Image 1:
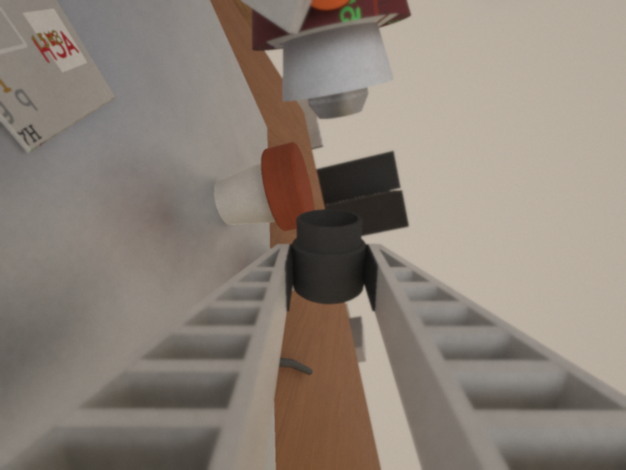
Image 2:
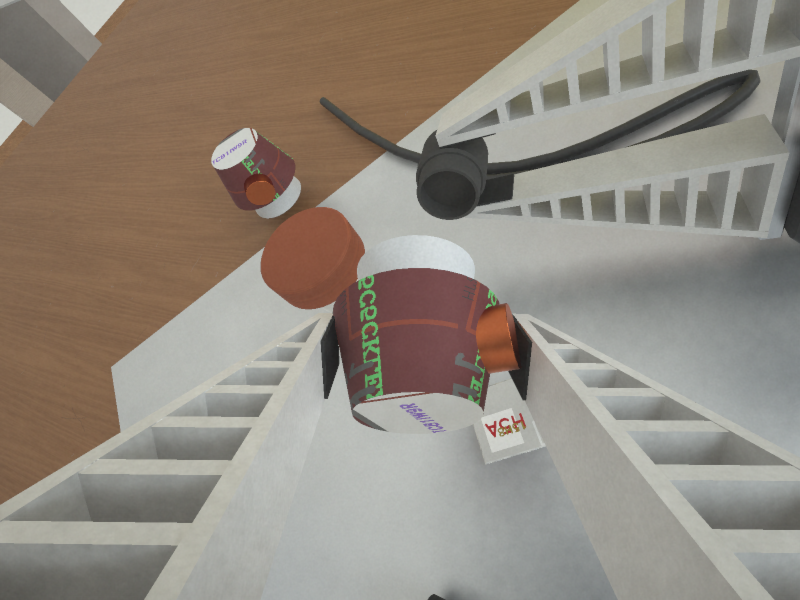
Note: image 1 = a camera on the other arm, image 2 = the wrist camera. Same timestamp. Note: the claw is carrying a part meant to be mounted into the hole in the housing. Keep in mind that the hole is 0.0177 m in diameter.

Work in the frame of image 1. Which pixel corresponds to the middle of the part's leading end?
[340, 114]

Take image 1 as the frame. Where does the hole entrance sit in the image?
[329, 217]

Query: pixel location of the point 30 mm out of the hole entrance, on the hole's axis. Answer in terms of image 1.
[330, 113]

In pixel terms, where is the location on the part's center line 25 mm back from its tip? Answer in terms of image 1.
[326, 12]

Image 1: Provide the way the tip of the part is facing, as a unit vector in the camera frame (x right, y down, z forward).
[0.18, 0.88, 0.44]

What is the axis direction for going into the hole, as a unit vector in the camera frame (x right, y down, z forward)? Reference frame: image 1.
[0.00, 0.94, 0.35]

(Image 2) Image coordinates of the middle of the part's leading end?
[415, 255]

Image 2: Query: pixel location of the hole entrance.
[447, 195]

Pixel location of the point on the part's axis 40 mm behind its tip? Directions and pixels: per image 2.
[417, 394]

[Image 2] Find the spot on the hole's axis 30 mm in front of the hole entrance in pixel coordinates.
[435, 260]

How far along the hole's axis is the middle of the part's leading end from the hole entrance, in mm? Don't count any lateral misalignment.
29.8 mm

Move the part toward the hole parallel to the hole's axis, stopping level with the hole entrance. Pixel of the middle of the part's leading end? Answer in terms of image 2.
[430, 191]

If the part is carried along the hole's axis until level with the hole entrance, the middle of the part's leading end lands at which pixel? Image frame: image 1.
[337, 213]

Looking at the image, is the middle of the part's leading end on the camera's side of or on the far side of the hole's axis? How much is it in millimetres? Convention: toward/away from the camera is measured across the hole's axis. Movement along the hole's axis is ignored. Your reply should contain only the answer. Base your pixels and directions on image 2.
Camera's side, 0.3 mm

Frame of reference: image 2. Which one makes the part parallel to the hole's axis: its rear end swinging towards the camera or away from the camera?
Towards

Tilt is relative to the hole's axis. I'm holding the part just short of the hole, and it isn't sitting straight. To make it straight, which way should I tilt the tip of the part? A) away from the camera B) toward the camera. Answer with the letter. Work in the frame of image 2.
A

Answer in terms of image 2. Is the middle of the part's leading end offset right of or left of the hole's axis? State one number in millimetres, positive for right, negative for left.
-5.7

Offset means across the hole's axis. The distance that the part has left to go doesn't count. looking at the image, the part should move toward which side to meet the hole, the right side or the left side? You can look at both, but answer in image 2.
the right side

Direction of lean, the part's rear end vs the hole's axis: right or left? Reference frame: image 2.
Right

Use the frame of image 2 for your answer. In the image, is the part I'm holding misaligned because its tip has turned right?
No
